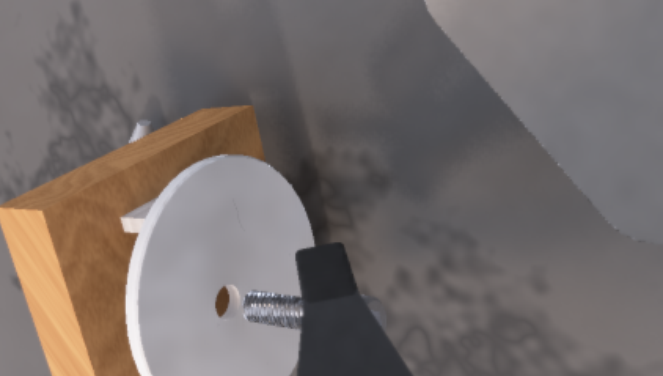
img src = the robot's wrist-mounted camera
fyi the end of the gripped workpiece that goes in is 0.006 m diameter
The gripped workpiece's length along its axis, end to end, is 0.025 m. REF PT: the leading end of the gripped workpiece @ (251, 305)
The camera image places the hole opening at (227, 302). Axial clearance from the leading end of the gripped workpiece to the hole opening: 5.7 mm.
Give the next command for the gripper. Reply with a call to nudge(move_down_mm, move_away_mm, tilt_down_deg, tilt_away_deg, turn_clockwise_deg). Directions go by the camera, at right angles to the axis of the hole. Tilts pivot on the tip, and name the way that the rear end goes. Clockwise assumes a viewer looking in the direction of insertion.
nudge(0.1, -0.2, 0, 0, 0)
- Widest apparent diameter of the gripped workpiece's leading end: 31 px
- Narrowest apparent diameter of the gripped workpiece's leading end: 20 px
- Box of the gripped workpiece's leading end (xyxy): [241, 290, 261, 321]
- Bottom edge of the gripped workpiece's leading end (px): (249, 321)
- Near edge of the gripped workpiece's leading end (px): (241, 304)
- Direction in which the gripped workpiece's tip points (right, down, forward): [-0.66, -0.07, 0.75]
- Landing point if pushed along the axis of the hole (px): (228, 301)
